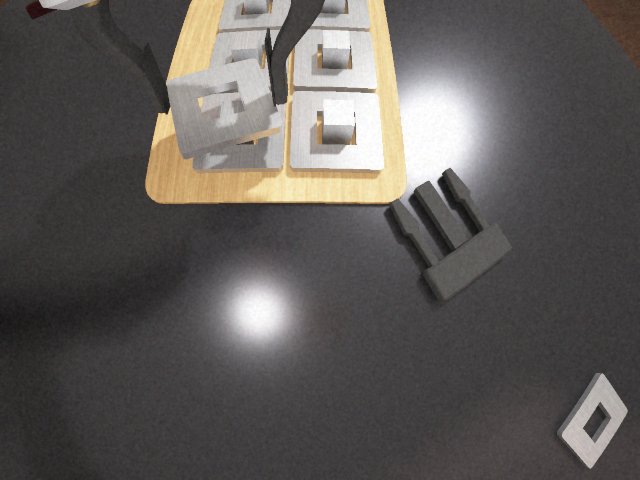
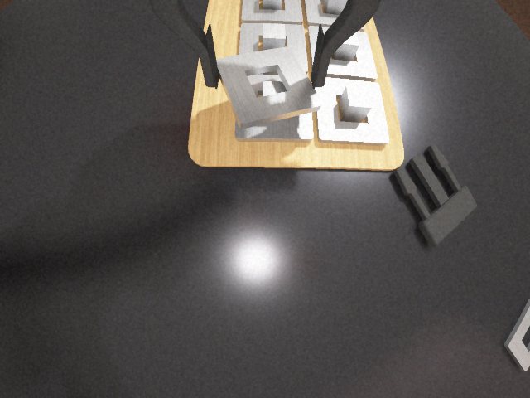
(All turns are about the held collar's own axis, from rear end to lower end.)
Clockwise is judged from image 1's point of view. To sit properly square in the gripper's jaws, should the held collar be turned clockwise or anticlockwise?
Clockwise
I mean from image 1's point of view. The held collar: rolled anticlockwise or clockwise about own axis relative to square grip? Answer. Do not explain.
Anticlockwise
